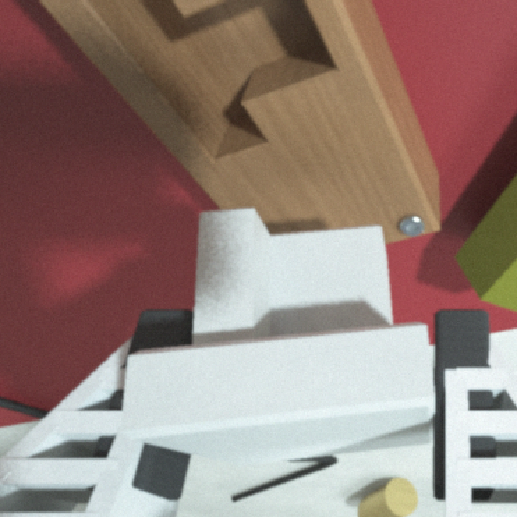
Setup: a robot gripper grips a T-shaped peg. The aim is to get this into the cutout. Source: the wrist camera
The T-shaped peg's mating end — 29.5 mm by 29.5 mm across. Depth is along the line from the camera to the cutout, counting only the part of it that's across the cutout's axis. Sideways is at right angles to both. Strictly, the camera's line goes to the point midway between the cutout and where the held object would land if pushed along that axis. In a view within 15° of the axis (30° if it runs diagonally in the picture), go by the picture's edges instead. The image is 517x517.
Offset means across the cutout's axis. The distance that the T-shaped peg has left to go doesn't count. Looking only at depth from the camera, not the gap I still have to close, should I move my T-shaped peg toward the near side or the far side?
Toward the near side.
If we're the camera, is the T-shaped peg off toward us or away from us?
away from us
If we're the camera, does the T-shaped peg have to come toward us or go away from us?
toward us
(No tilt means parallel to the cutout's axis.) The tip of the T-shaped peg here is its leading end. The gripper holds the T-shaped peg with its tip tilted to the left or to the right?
The tip is tilted to the left.
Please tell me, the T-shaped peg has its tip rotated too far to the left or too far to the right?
Too far to the left.
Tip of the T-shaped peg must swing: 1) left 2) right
2
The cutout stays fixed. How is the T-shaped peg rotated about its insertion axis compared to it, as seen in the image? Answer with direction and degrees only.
clockwise 17.6 degrees
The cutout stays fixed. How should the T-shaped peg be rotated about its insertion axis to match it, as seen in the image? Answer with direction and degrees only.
counterclockwise 17.6 degrees
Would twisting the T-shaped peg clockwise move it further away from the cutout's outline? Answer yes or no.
Yes
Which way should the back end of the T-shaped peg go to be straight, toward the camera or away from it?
Toward the camera, by 11.7°.
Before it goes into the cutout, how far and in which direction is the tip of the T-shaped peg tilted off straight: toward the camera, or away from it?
11.7° toward the camera
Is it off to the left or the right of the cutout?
right
